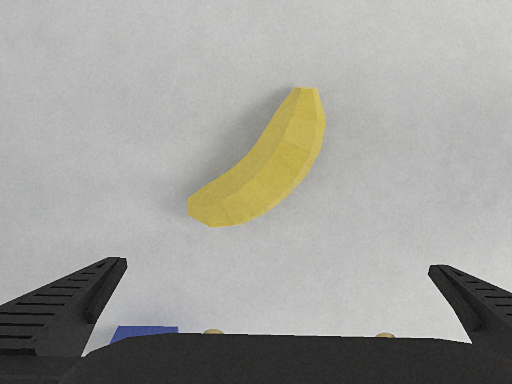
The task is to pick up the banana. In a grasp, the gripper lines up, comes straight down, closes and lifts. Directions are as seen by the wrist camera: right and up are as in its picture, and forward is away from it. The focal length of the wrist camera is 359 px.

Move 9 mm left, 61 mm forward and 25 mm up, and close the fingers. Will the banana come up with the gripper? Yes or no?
No

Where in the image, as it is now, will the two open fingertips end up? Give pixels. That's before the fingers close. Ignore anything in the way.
(152, 193) and (357, 198)

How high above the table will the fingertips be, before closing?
17 mm
